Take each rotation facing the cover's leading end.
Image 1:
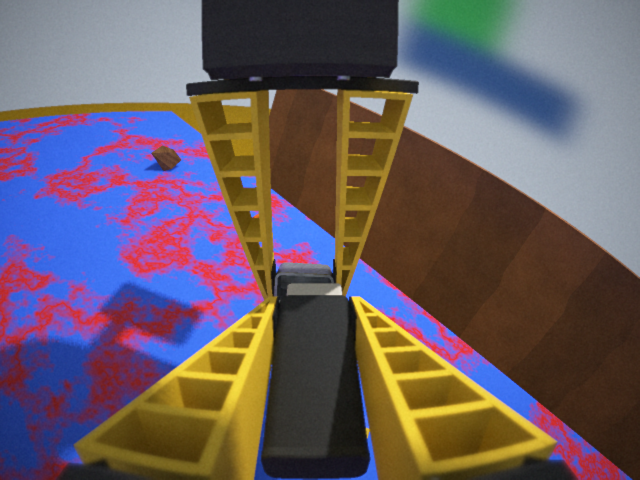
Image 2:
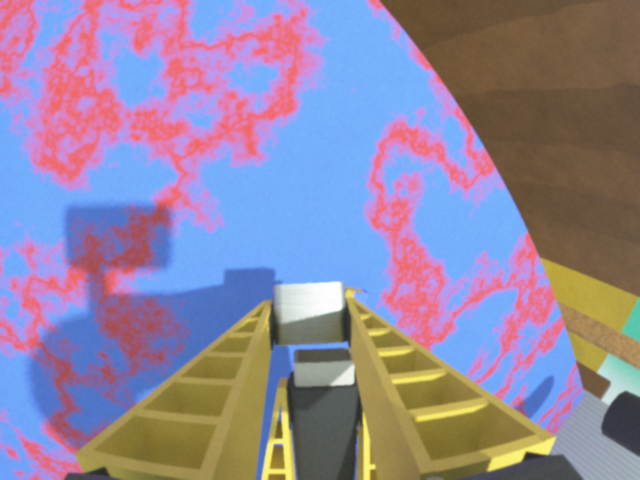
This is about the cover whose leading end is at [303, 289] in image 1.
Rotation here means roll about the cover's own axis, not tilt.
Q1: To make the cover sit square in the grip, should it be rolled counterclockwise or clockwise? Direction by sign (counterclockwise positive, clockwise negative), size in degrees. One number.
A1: 3
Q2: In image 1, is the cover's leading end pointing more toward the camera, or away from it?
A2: Toward
